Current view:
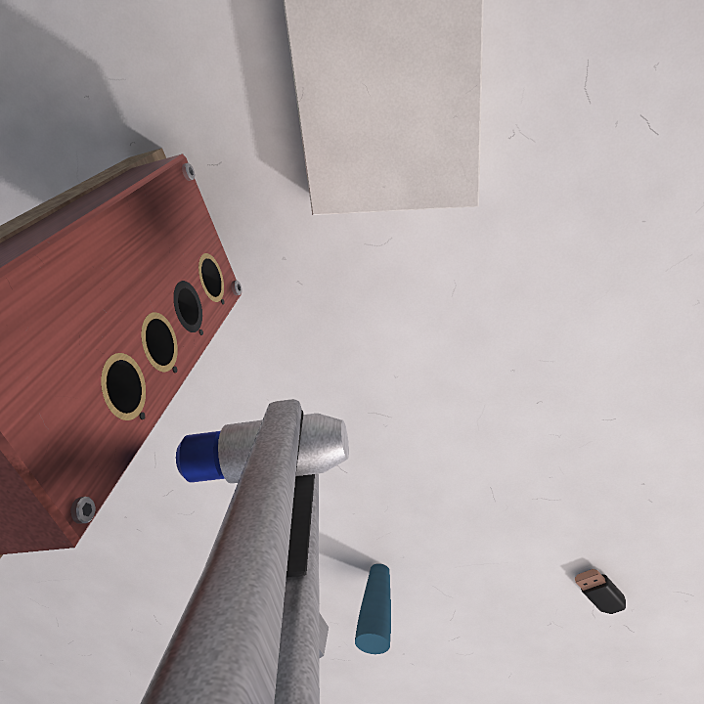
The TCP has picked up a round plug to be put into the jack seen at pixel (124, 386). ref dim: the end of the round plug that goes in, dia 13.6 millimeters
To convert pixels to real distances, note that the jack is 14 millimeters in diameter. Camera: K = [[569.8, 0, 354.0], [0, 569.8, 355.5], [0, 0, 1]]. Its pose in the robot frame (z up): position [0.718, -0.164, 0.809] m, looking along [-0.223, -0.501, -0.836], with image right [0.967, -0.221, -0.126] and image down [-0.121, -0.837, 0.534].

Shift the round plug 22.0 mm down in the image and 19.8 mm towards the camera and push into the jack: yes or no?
No. That move goes the wrong way. Swing the round plug's back end 7° towards the camera, pivoting on its tip. Move the round plug 22.0 mm up in the image and 19.8 mm towards the camera. Then push it straight in.

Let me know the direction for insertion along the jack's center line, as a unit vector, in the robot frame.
[-1.00, -0.05, 0.00]

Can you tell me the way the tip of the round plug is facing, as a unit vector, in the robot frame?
[-1.00, 0.04, 0.09]

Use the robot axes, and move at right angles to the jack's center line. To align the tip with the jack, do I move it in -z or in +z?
+z

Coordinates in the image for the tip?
(183, 459)

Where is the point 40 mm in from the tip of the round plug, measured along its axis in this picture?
(318, 443)

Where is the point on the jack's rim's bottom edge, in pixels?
(127, 413)

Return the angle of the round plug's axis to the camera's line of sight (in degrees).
65°

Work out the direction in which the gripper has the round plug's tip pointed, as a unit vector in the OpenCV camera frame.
[-0.98, 0.14, 0.13]

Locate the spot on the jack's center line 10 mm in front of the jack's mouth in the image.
(158, 380)

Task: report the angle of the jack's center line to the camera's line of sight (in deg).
54°

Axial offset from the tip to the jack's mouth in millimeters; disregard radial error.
1.7 mm

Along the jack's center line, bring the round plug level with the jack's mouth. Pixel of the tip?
(178, 460)

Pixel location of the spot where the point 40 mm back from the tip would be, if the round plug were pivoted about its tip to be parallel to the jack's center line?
(313, 442)

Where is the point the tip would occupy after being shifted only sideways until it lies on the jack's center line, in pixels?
(130, 385)
